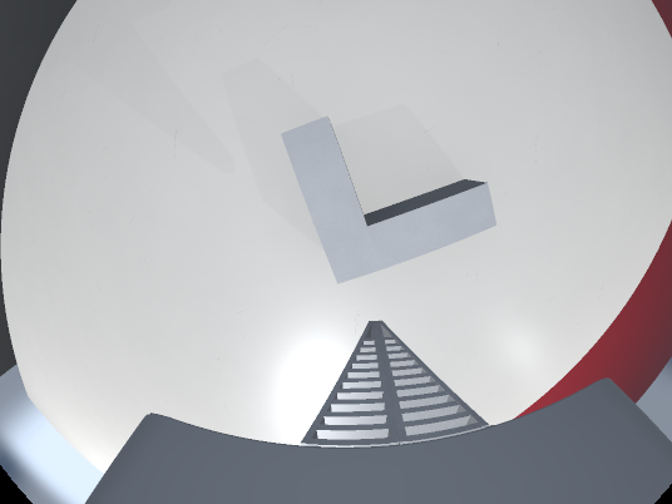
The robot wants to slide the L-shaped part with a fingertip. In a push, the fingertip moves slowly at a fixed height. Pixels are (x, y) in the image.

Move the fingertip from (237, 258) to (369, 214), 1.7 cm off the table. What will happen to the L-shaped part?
It slides along with almost no turn.
